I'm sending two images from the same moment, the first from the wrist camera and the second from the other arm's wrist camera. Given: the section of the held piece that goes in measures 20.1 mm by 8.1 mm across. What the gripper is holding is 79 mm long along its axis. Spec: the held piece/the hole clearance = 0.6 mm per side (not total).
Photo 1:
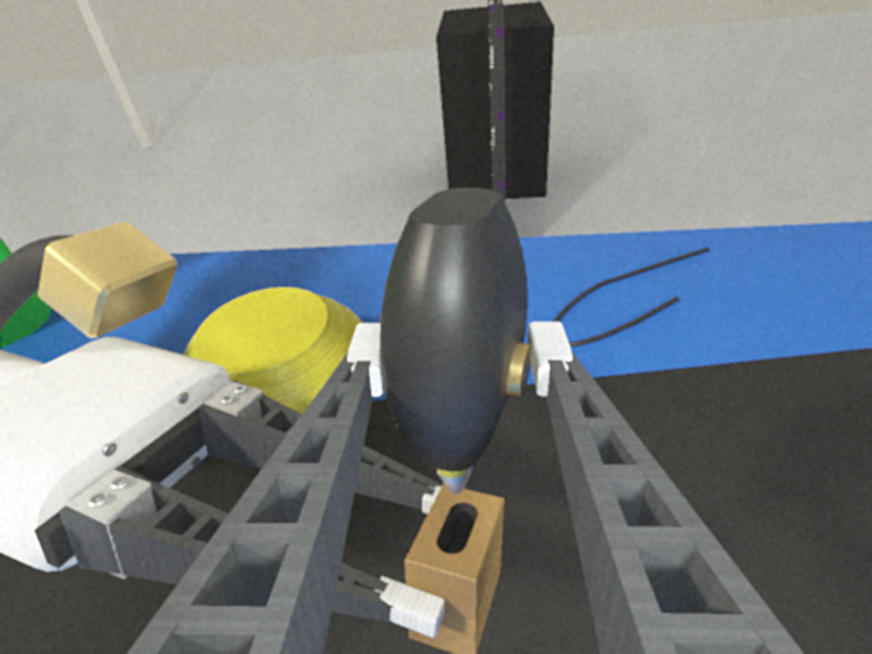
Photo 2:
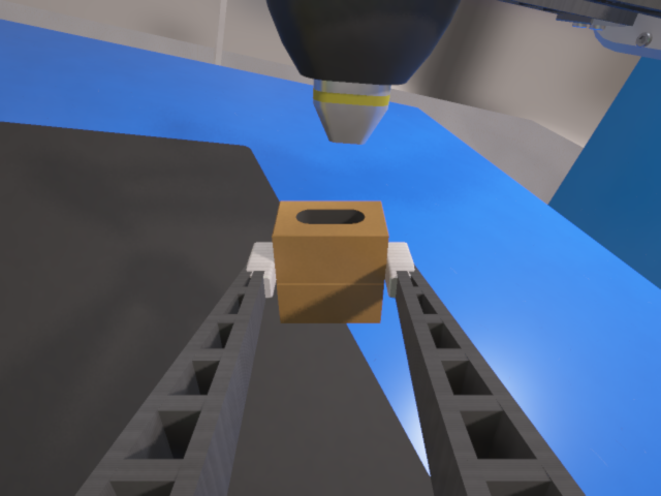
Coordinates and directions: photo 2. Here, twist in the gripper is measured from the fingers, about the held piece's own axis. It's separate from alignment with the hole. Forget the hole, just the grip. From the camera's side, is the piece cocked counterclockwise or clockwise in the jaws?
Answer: clockwise
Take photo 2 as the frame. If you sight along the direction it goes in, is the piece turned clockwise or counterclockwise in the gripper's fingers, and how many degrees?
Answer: Clockwise, 19 degrees
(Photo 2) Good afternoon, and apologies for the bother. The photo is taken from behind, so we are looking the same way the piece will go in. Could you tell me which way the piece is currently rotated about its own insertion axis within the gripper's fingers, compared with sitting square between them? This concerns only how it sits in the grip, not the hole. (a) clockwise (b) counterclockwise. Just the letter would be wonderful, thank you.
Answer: a
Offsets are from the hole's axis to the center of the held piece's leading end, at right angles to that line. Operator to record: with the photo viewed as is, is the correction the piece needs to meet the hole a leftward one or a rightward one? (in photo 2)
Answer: Leftward
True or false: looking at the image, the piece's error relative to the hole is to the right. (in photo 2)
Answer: True
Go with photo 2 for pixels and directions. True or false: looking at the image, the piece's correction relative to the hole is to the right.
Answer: False
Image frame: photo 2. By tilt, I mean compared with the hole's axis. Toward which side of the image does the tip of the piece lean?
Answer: Left
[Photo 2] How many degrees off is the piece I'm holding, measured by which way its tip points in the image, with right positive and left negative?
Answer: -4°
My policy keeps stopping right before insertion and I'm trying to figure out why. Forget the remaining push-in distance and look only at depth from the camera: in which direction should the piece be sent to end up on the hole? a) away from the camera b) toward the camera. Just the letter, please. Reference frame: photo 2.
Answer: b
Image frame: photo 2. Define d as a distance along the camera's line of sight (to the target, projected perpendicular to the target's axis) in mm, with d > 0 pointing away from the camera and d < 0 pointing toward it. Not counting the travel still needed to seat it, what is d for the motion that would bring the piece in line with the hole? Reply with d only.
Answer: -2.1
